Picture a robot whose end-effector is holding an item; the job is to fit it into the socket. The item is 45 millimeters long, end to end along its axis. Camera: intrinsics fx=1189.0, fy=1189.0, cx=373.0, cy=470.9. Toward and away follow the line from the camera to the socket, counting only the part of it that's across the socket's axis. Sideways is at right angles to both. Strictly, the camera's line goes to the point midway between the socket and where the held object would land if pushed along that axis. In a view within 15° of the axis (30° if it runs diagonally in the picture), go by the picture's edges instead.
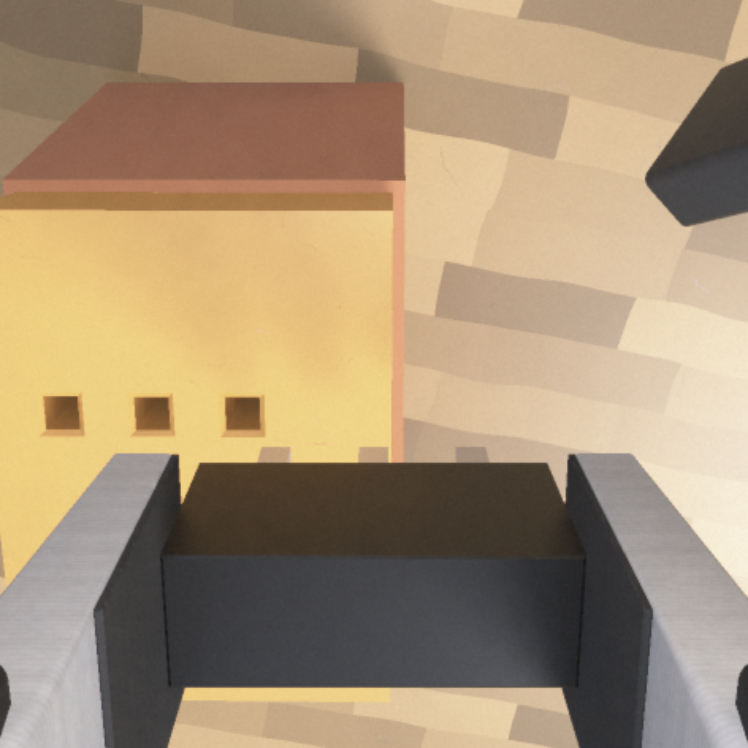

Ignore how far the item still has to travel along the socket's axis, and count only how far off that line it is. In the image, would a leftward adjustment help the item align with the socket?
Yes

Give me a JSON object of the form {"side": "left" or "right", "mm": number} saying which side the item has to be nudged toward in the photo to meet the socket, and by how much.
{"side": "left", "mm": 28.5}

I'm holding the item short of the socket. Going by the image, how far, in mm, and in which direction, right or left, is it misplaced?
28.5 mm, right
